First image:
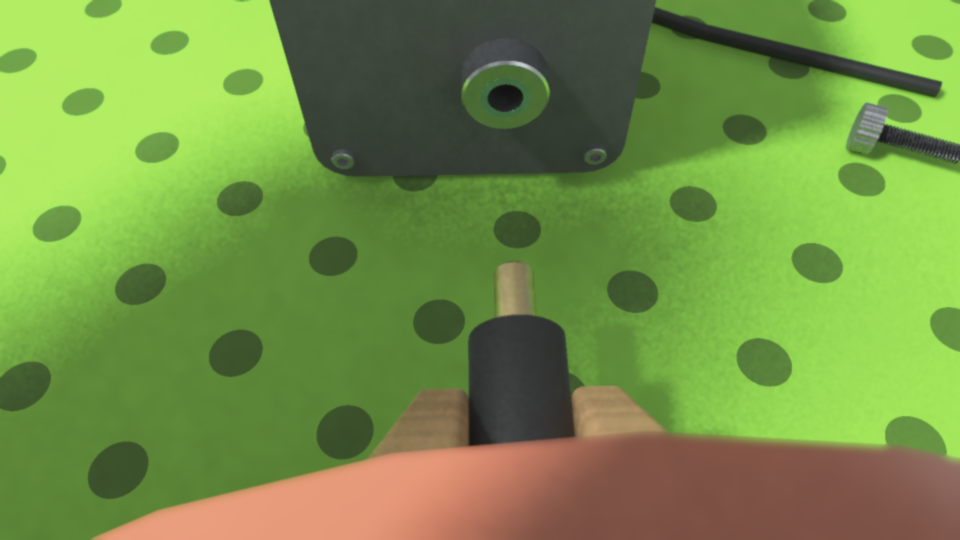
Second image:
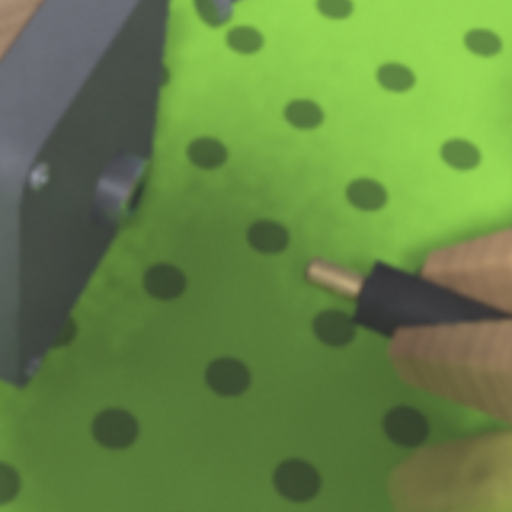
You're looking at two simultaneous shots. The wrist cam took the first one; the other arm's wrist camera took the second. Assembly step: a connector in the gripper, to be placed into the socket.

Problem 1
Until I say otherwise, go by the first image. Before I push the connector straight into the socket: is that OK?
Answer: Yes. It's lined up and straight, so slide it straight in.
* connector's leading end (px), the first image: (513, 268)
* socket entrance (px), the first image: (505, 98)
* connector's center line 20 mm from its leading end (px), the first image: (519, 405)
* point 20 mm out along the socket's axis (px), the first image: (509, 190)
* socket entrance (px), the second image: (136, 197)
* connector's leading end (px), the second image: (307, 267)
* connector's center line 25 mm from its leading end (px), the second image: (437, 321)
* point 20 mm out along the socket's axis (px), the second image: (235, 238)
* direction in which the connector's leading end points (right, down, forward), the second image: [-0.90, -0.37, 0.21]
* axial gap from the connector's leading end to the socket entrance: 34.2 mm
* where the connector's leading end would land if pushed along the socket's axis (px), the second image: (136, 197)
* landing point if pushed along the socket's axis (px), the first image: (505, 97)
